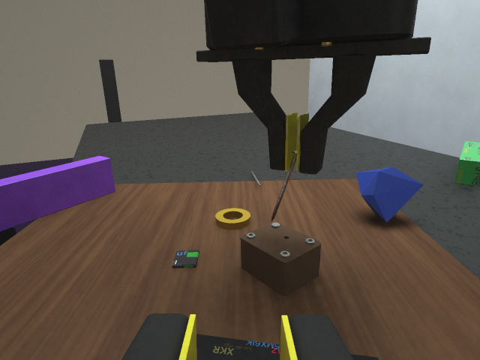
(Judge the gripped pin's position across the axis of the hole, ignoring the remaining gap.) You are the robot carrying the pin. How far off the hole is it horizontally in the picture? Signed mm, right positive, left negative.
-9.3 mm

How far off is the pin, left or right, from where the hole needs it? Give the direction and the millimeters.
9.3 mm left

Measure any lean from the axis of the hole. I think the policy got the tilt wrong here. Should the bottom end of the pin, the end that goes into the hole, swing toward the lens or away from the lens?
away

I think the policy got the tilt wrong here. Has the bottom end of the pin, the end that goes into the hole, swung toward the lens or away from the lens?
toward

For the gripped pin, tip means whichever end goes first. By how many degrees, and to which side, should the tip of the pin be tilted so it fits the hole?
18° to the right

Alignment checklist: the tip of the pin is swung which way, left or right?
left
